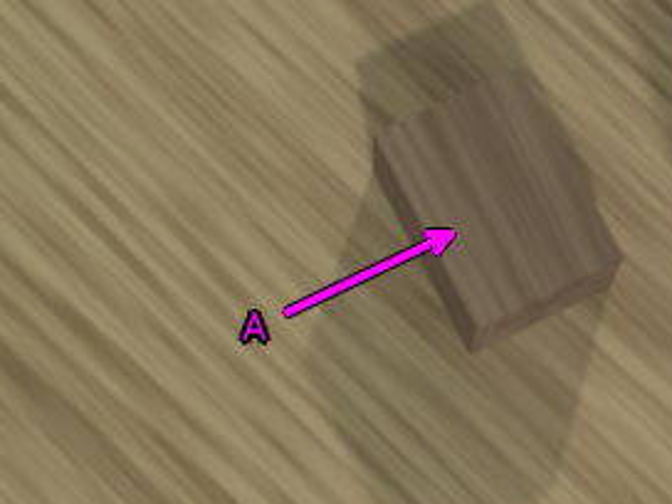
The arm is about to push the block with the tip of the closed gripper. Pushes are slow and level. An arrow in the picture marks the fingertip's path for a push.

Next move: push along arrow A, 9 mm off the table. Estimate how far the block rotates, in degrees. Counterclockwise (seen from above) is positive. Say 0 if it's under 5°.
0

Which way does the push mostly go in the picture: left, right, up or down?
right

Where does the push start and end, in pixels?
From (287, 312) to (449, 234)
